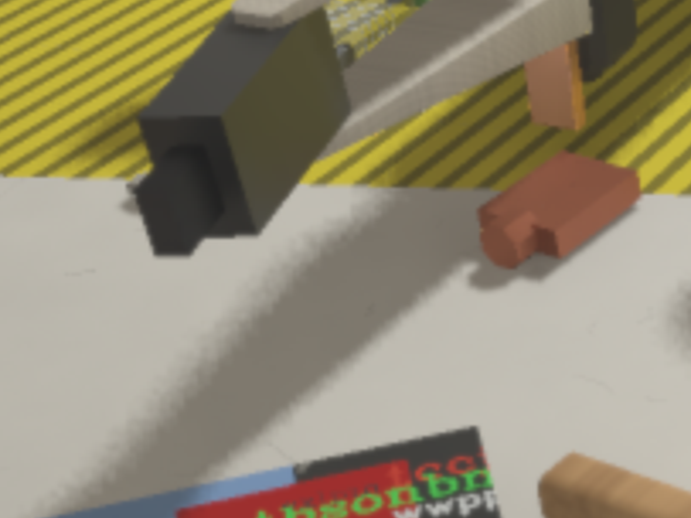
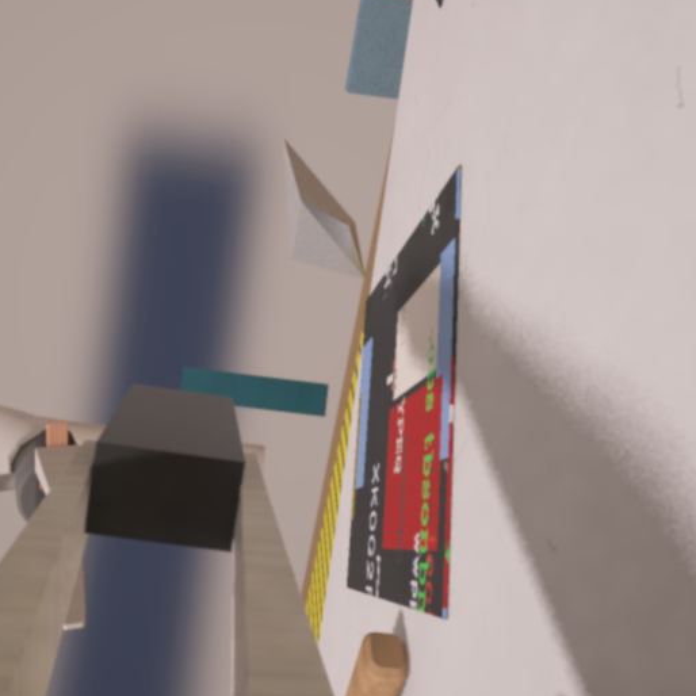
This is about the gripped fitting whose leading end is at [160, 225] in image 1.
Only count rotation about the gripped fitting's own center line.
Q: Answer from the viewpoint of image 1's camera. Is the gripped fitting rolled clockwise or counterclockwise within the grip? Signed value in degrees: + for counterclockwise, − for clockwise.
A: 3.5

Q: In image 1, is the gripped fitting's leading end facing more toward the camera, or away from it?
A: Toward

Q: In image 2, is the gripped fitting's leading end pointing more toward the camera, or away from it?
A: Away

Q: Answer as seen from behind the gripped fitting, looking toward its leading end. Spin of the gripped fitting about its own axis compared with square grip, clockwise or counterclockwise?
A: Clockwise

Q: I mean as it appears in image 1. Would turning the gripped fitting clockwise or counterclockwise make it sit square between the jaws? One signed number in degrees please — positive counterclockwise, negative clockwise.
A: -3.5

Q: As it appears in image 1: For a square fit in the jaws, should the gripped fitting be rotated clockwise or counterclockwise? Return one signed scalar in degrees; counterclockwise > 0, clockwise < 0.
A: -3.5
